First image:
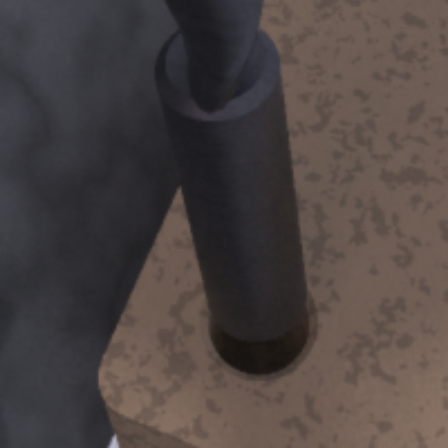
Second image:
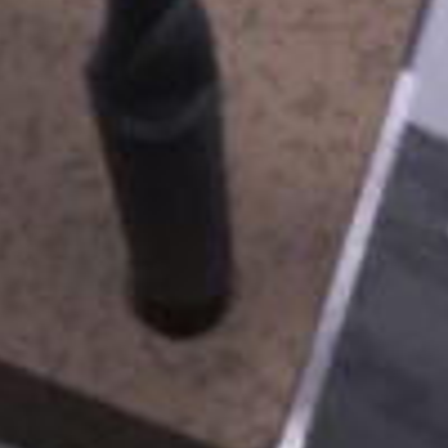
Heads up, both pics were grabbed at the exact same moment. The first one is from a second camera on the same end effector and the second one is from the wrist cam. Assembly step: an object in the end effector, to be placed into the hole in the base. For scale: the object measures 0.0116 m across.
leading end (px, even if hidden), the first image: (257, 297)
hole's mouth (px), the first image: (258, 319)
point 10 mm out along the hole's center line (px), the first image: (256, 287)
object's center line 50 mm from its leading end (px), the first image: (211, 36)
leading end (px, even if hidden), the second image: (182, 259)
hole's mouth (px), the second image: (180, 285)
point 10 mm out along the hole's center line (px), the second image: (182, 249)
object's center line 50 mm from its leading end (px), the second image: (148, 51)
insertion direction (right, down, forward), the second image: [0.00, 0.62, 0.78]
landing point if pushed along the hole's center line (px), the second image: (180, 284)
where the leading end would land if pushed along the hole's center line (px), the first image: (258, 320)
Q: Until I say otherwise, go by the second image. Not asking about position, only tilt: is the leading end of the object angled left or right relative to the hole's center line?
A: right
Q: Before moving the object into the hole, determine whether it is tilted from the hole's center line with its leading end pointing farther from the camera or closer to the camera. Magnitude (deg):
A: farther, 3.9°
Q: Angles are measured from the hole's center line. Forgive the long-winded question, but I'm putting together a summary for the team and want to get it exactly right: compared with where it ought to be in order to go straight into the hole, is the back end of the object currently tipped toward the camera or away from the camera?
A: Toward
